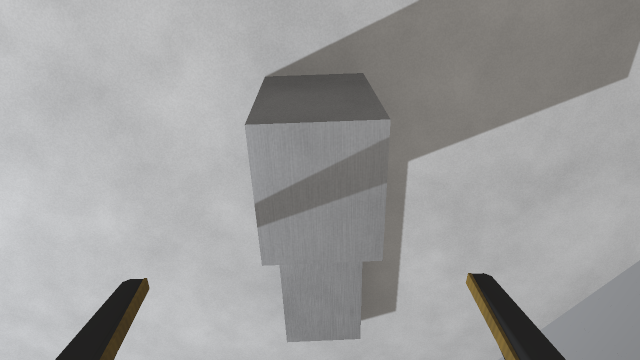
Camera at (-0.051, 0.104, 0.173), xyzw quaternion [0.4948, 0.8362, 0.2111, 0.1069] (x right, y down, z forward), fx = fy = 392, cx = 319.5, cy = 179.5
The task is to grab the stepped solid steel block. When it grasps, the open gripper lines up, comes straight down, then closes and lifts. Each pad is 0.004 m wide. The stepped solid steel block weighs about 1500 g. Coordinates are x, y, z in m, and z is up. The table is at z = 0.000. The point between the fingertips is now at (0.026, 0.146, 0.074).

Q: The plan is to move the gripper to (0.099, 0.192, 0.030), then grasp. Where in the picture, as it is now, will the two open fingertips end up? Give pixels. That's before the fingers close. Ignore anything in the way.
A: (219, 349) and (415, 344)

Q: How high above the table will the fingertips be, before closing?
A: 0.030 m

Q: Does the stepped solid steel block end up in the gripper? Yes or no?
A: No
